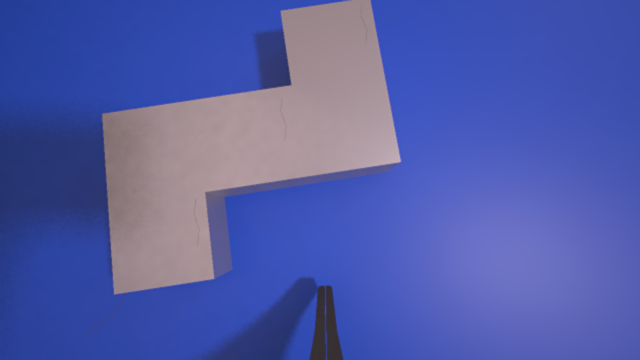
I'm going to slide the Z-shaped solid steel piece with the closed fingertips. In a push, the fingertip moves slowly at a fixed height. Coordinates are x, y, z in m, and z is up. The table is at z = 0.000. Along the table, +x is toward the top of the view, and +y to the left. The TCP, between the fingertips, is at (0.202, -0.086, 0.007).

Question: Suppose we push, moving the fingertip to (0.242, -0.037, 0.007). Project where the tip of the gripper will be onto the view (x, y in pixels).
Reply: (171, 157)

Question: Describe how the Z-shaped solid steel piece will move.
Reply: It slides, and turns clockwise by about 25° (seen from above).

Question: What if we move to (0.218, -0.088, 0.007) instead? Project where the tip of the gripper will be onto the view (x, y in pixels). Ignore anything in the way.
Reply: (333, 233)
